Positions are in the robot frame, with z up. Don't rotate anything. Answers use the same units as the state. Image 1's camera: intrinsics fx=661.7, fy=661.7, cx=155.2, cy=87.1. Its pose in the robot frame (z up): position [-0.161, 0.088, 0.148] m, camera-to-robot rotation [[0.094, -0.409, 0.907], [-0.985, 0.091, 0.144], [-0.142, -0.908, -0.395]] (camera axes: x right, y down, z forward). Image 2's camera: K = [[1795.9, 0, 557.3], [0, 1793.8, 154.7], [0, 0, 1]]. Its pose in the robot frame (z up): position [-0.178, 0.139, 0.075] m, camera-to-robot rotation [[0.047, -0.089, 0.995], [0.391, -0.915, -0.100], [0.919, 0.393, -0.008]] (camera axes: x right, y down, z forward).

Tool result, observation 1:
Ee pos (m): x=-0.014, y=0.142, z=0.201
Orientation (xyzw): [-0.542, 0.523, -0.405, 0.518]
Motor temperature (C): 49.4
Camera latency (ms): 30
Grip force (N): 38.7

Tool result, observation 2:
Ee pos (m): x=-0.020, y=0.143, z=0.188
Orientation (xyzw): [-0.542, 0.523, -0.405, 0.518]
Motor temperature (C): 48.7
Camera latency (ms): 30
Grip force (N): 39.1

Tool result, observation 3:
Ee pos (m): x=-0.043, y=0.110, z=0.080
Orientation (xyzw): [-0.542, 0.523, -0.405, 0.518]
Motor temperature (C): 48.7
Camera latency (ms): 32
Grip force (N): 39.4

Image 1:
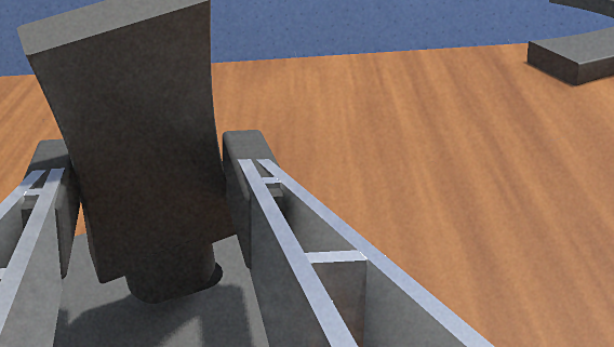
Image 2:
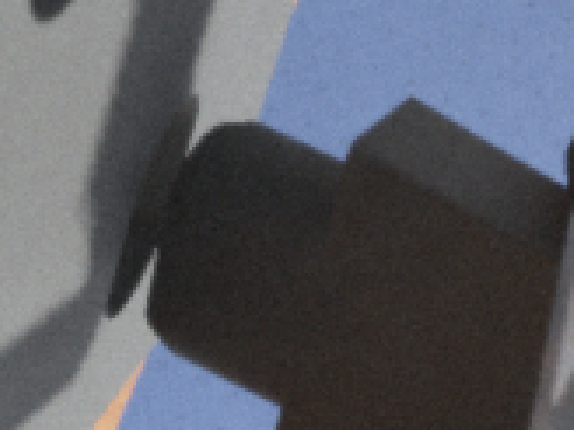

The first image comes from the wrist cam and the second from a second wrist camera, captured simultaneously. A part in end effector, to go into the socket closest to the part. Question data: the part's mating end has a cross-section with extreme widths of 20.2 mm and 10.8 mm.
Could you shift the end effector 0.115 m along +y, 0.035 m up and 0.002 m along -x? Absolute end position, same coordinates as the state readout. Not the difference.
x=-0.045, y=0.225, z=0.115

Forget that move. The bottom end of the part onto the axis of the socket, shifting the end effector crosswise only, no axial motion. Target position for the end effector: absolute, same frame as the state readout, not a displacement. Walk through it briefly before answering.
Now at x=-0.043, y=0.110, z=0.080
Move by x=0.004, y=-0.001, z=0.000
x: -0.043 + 0.004 = -0.039
y: 0.110 - 0.001 = 0.109
z: 0.080 + 0.000 = 0.080
Answer: x=-0.039, y=0.109, z=0.080

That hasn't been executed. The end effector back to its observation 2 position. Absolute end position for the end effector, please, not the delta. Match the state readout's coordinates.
x=-0.020, y=0.143, z=0.188

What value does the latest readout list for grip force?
39.4 N
